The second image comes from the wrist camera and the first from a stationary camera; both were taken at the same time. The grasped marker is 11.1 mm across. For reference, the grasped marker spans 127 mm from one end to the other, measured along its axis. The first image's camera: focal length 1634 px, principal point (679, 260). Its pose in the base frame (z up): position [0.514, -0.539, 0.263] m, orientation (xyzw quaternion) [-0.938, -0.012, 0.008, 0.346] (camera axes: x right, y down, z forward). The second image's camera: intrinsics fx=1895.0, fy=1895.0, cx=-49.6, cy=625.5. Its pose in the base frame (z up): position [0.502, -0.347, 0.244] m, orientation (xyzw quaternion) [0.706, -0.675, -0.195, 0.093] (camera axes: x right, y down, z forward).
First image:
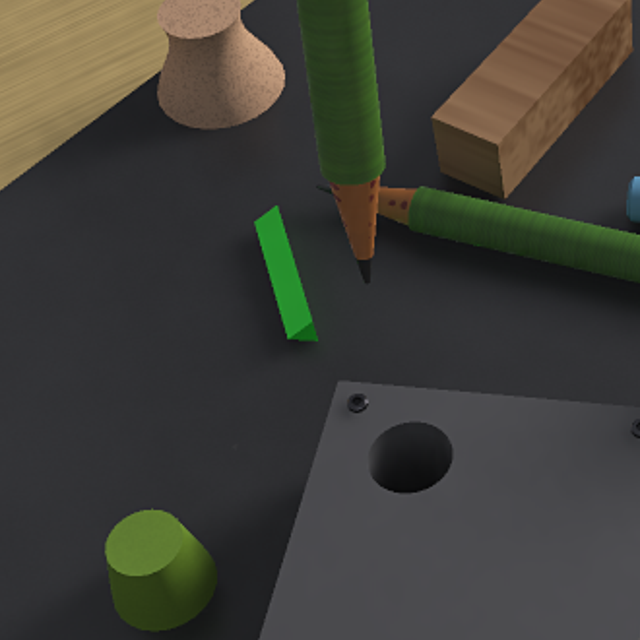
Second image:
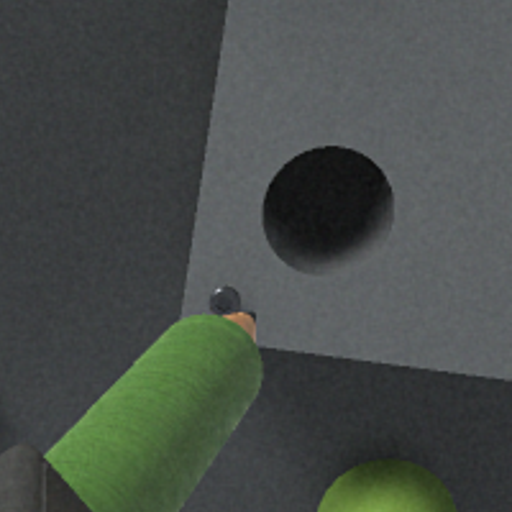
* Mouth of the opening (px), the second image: (328, 212)
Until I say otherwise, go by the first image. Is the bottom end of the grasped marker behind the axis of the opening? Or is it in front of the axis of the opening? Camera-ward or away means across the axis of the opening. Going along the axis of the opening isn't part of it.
Behind
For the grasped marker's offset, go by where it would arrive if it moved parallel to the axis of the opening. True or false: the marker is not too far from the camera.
False
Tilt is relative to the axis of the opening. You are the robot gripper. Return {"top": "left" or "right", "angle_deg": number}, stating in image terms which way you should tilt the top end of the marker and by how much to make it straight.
{"top": "left", "angle_deg": 5}
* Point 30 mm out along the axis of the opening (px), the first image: (388, 366)
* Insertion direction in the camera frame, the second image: [0.15, -0.39, 0.91]
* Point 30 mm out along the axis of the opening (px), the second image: (336, 263)
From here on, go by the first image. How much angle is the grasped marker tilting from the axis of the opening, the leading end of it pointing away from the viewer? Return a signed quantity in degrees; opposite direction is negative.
-8
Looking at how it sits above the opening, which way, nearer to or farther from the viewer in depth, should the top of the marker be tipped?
Toward the viewer
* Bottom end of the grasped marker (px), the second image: (250, 315)
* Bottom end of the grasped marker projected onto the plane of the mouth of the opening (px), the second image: (252, 235)
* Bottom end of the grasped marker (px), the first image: (367, 282)
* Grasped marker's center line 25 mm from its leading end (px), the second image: (209, 366)
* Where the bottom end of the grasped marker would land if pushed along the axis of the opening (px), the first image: (399, 417)
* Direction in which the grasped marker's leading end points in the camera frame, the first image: [-0.03, 0.76, 0.65]
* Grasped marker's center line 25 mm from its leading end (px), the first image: (353, 173)
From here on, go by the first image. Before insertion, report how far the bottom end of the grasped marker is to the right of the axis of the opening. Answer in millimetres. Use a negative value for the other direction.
0
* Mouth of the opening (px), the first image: (410, 457)
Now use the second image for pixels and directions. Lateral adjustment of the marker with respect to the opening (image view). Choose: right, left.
Right
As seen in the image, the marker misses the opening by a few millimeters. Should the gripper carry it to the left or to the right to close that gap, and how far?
To the right, 10 mm
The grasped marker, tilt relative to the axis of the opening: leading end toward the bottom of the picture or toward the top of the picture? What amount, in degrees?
Down, 2 degrees
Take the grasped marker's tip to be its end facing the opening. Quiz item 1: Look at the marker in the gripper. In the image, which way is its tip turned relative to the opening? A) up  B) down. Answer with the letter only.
B
